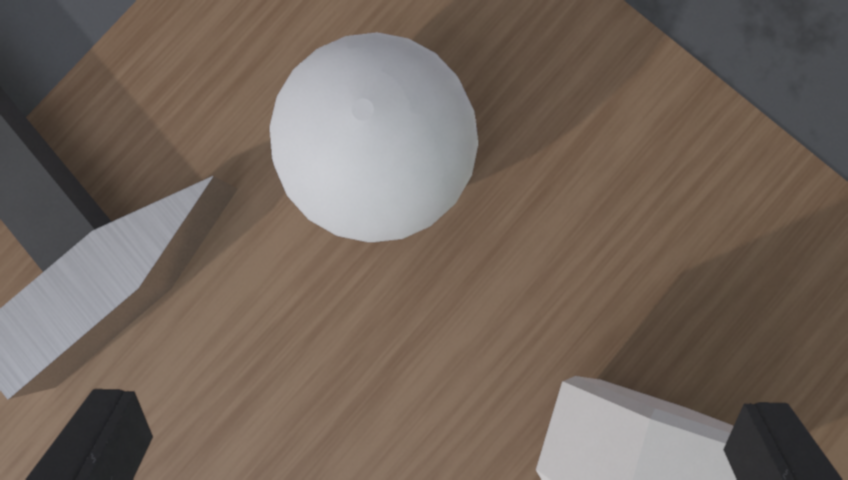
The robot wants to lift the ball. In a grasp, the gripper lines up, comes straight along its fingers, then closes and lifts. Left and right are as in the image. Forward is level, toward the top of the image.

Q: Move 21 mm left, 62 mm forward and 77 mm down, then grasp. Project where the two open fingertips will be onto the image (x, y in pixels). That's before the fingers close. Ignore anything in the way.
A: [204, 160] and [530, 164]

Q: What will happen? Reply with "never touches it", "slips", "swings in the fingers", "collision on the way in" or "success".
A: slips
